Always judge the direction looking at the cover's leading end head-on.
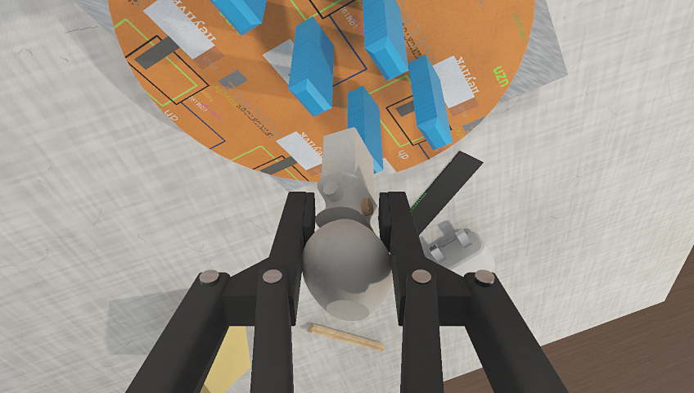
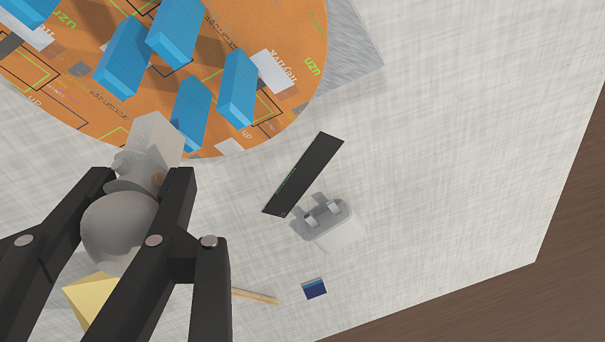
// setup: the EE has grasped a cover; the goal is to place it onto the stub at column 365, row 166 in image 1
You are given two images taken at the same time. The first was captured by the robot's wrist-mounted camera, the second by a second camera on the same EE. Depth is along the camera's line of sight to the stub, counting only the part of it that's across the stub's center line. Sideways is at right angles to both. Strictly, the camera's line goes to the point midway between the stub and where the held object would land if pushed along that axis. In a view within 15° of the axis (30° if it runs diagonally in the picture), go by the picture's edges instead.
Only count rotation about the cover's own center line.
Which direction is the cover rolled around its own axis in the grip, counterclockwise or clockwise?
Clockwise
